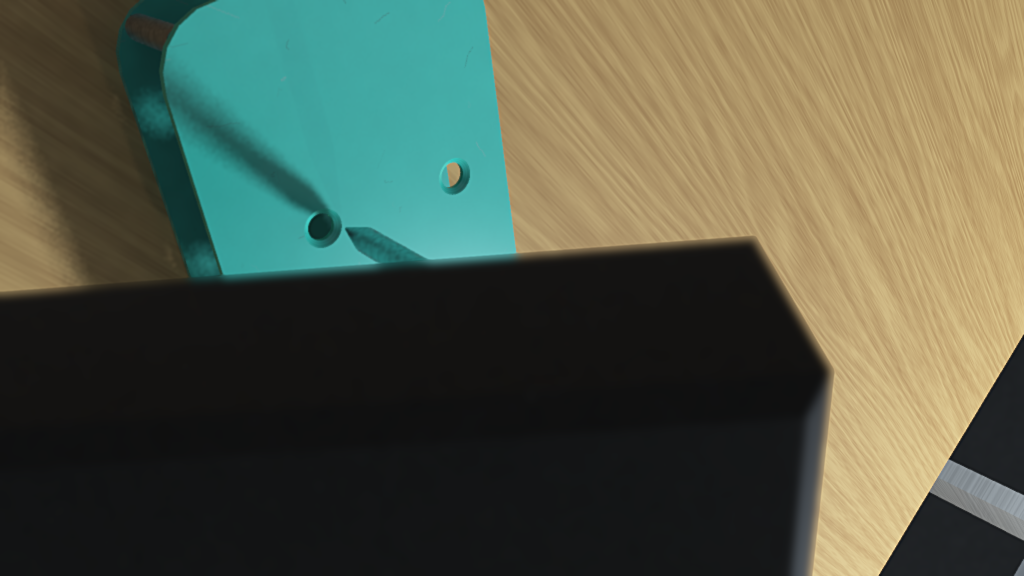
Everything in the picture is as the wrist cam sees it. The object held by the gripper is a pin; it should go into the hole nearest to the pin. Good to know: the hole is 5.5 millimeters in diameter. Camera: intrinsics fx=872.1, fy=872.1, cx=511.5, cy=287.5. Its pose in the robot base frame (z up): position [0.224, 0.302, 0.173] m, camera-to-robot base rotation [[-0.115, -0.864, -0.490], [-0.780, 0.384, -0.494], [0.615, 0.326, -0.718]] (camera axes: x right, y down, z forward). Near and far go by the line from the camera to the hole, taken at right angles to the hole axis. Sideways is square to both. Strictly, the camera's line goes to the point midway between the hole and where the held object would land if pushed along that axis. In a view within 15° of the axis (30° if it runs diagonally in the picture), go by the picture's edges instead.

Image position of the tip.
[346, 228]

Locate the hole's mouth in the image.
[323, 228]

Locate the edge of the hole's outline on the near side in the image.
[312, 222]

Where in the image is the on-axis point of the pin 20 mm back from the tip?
[400, 260]

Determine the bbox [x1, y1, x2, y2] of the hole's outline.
[310, 214, 336, 242]

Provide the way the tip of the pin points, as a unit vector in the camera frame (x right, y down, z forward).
[-0.62, -0.33, 0.72]

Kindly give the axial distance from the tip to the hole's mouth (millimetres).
1.4 mm

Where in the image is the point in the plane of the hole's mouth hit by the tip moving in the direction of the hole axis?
[343, 226]

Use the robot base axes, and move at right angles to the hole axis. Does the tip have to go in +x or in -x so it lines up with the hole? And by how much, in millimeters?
+x, 1.2 mm

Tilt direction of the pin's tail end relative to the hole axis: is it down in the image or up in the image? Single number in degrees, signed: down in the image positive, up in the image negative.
0

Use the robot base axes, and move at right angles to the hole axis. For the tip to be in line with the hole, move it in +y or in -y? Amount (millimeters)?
+y, 4.1 mm

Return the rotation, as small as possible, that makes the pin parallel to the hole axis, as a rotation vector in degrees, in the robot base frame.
[0, 0, 0]

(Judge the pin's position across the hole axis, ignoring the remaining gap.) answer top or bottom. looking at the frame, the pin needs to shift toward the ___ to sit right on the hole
bottom

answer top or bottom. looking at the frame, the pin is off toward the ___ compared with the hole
top

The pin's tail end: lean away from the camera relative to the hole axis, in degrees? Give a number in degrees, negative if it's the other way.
0

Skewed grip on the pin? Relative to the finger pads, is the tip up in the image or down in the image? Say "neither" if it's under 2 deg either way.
neither

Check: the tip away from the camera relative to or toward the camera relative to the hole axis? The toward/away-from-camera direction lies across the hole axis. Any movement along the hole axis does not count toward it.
Away

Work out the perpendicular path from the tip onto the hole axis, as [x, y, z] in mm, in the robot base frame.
[1.2, 4.1, 0.0]

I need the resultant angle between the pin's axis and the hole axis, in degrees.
0 deg

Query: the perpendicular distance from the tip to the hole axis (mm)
4.2 mm
